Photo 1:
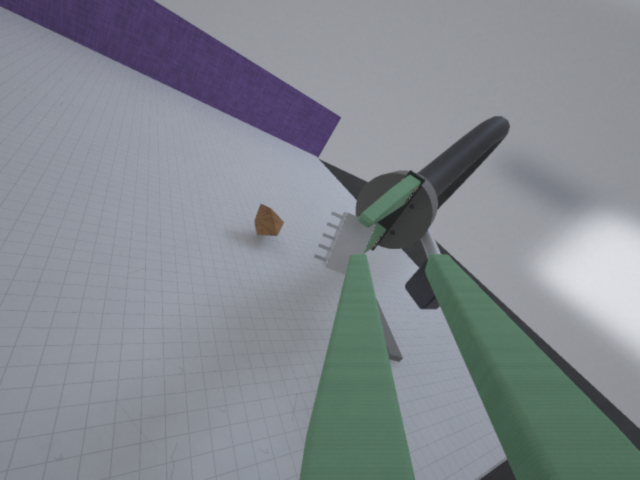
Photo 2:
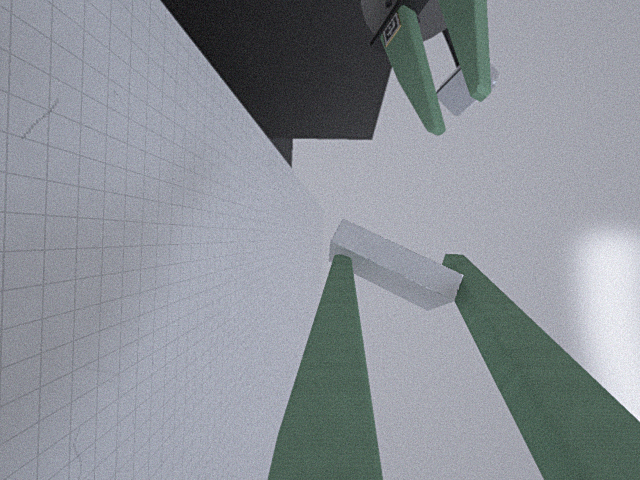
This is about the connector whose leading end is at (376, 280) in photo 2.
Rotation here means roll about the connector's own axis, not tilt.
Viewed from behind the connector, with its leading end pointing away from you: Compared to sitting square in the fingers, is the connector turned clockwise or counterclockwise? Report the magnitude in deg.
27.7 degrees clockwise
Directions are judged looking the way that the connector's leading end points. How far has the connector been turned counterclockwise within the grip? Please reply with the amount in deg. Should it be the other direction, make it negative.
-27.7
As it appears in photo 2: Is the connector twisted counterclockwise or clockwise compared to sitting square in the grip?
clockwise
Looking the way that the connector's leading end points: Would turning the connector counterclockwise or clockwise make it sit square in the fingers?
counterclockwise
